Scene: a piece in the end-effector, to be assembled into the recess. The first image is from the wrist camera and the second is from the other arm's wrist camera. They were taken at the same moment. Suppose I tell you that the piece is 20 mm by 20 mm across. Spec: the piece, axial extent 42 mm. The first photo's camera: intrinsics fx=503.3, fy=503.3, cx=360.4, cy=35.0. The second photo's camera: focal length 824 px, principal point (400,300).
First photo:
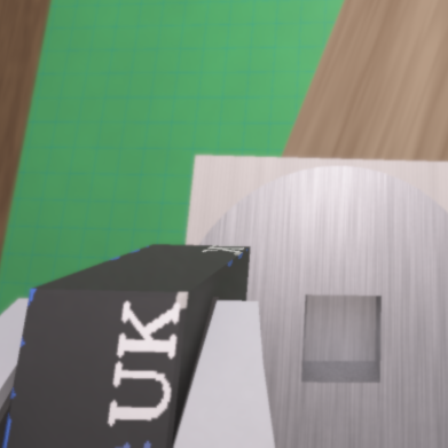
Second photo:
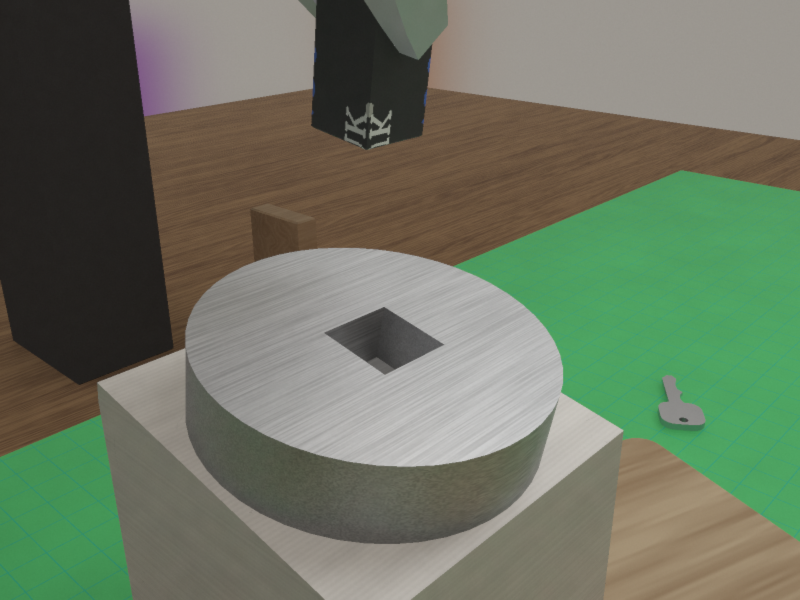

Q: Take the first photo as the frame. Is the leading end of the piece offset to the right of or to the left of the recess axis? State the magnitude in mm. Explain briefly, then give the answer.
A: Tip at (197,298), recess at (342,337)
Gap along the axis ≈ 39.3 mm
Pushed straight in, it lands at (233,264)
Its miss has a component of 111.9 px to the left
Scale that way ≈ 3.68 px/mm
Offset = 111.9 / 3.68 = 30.4 mm
Answer: 30.4 mm left

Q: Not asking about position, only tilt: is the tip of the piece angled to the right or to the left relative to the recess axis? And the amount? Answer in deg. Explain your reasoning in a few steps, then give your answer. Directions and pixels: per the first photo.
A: Tip at (197,298)
30 mm back along its center line: (135,348)
If it were straight, that would be at (145,347)
The difference has a component of 10.1 px to the left
At about 7.11 px/mm, that's 10.1 / 7.11 = 1.4 mm
Its tail end leans asin(1.4 / 30) = 3° that way, so its tip points to the right
Answer: 3° right

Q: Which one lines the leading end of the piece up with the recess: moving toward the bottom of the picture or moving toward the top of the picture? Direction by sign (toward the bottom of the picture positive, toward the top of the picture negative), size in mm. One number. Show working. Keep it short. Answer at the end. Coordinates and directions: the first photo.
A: Tip at (197,298), recess at (342,337)
Gap along the axis ≈ 39.3 mm
Pushed straight in, it lands at (233,264)
Its miss has a component of 75.1 px toward the top of the picture
Scale that way ≈ 4.04 px/mm
Offset = 75.1 / 4.04 = 18.6 mm
Answer: 18.6
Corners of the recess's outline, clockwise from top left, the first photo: (305,294), (381,295), (380,382), (301,382)
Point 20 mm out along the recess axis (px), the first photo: (344,364)
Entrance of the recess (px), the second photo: (384,338)
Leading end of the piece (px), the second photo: (366,132)
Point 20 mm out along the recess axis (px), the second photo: (395,267)
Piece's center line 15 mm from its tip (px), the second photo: (371,73)
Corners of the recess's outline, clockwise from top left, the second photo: (323,332), (384,306), (444,344), (384,374)
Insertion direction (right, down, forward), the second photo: [-0.13, 0.85, 0.51]
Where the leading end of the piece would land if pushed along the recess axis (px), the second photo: (351,266)
